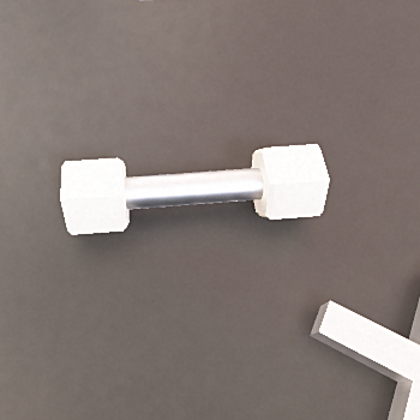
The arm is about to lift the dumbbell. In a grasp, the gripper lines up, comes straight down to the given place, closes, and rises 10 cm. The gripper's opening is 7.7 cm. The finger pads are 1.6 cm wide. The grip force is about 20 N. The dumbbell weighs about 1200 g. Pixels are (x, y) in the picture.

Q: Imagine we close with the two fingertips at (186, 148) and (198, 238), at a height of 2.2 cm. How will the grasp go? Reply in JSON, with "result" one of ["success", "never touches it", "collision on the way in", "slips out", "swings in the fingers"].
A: {"result": "success"}
